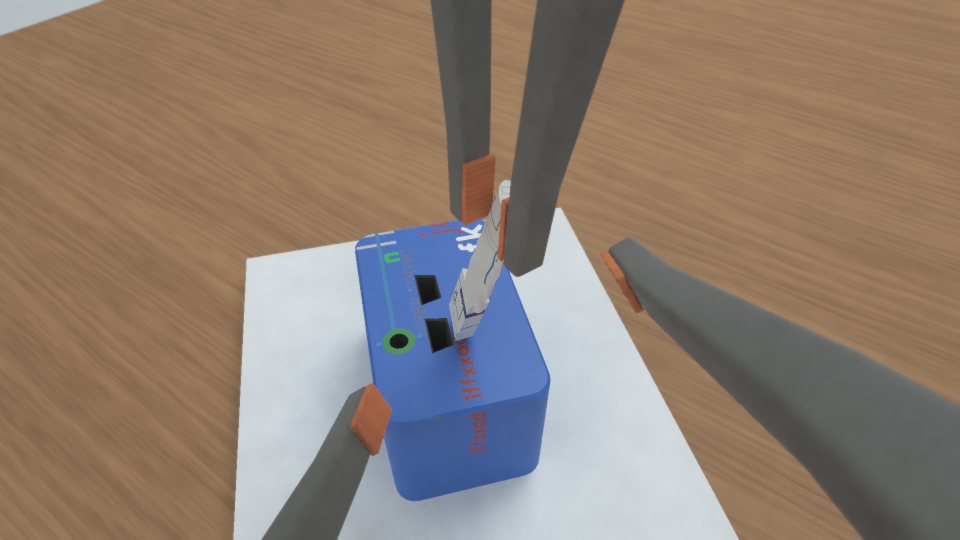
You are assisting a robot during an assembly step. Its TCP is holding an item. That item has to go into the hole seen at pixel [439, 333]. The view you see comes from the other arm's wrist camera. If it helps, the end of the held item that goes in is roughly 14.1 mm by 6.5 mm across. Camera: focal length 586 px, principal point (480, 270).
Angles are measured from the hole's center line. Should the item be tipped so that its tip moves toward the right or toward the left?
Its tip should move toward the right.

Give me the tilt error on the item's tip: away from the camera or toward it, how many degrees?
Away from the camera, 13°

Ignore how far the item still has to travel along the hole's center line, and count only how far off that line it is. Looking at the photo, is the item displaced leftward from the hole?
No

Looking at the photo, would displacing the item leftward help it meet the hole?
Yes

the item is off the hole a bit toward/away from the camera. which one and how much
away, 1 mm

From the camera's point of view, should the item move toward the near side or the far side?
Toward the near side.
